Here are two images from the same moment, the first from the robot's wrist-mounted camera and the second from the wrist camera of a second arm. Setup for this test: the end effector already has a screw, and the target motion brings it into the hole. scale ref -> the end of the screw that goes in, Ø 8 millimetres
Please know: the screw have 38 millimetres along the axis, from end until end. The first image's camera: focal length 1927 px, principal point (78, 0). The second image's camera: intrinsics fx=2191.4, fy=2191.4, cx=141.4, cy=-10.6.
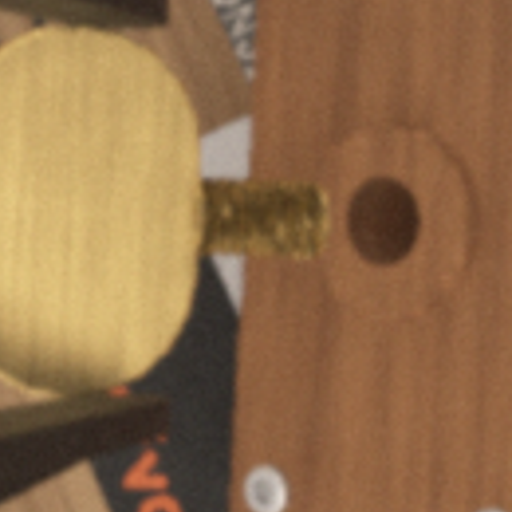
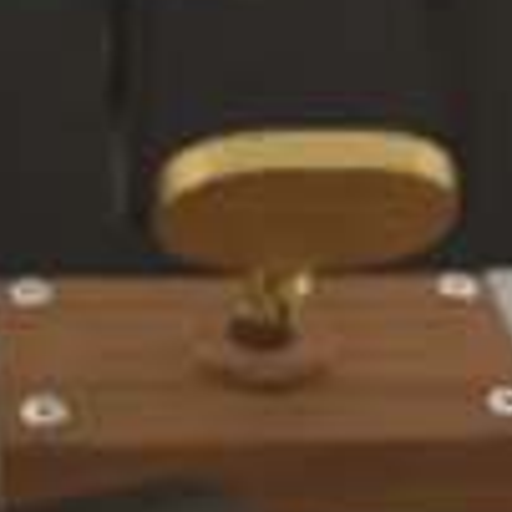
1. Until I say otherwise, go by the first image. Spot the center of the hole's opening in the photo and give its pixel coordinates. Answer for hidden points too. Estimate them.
(382, 221)
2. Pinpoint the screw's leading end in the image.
(315, 220)
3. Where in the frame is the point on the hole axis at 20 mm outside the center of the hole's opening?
(262, 217)
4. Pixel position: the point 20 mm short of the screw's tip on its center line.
(124, 212)
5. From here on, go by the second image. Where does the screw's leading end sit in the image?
(270, 298)
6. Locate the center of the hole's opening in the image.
(260, 334)
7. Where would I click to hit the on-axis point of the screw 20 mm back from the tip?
(296, 224)
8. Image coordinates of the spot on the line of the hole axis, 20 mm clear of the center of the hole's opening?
(271, 198)
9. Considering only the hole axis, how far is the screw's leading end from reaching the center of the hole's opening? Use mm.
7 mm
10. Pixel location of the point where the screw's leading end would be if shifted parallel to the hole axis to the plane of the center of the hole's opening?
(266, 347)
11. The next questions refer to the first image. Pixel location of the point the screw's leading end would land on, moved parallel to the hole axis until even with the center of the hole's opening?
(357, 221)
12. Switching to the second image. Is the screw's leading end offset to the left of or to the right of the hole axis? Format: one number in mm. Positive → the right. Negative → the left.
1
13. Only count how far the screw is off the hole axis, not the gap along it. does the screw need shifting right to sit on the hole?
no
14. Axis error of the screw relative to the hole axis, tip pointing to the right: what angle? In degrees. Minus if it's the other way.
-7
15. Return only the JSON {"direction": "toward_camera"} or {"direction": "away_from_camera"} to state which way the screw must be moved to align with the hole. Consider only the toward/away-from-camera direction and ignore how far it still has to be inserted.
{"direction": "away_from_camera"}
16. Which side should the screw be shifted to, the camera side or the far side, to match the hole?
The far side, 3 mm.
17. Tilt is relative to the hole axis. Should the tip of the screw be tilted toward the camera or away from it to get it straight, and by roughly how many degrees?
Toward the camera, 32°
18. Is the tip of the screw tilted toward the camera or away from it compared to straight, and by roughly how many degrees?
Away from the camera, 32°
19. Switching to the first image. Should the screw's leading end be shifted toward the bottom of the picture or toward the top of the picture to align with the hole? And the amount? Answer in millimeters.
0 mm
